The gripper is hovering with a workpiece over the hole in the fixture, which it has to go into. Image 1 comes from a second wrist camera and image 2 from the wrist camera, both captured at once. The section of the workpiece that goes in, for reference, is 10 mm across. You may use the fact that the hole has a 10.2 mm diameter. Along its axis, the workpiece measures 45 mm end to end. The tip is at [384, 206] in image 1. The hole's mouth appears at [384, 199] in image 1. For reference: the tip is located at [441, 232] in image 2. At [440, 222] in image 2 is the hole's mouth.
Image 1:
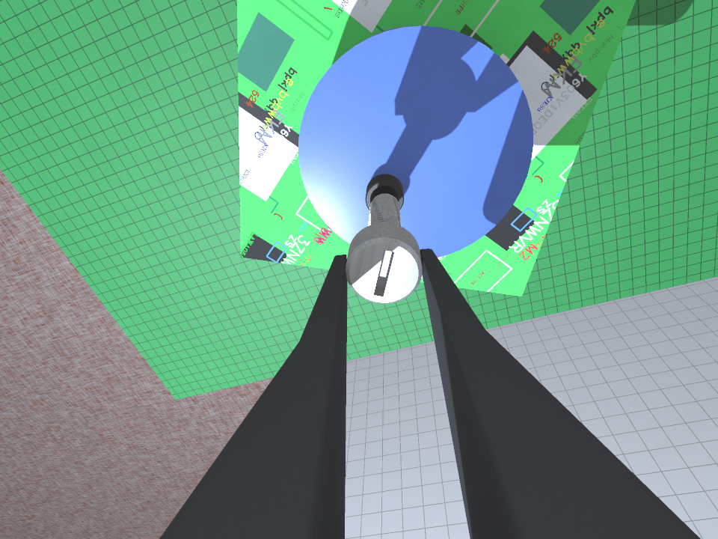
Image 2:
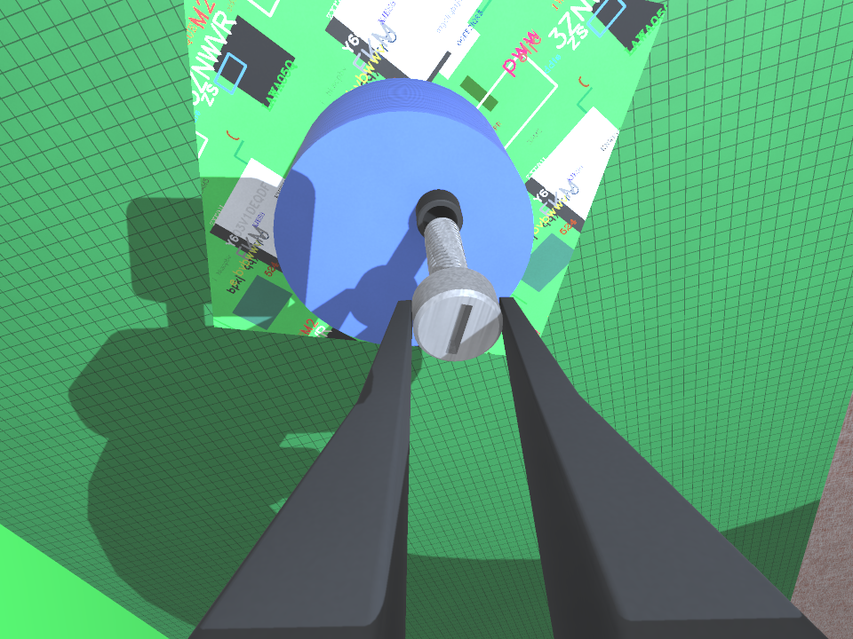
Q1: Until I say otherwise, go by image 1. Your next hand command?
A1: It's lined up and straight, so slide it straight in.
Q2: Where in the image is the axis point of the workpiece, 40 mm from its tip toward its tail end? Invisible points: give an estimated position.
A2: [383, 264]
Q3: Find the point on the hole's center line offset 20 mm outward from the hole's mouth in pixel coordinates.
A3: [384, 222]
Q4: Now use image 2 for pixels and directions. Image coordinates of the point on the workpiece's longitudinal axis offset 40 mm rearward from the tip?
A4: [456, 316]
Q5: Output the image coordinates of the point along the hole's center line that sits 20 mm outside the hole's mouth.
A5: [446, 255]
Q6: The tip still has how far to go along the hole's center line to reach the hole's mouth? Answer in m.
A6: 0.0067 m
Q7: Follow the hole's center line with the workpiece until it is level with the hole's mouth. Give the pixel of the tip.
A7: [439, 222]
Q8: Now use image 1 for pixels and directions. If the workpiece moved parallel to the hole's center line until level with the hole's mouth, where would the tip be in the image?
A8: [384, 199]
